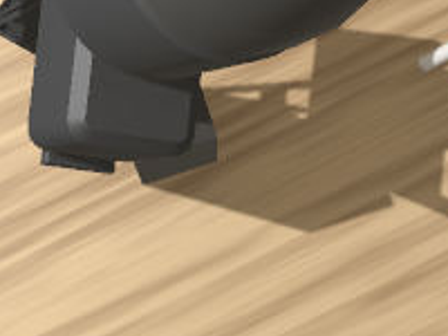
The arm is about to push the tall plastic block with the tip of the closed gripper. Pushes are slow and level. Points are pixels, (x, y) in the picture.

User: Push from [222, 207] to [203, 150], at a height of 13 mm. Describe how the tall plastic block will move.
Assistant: It slides, and turns counterclockwise by about 20° (seen from above).
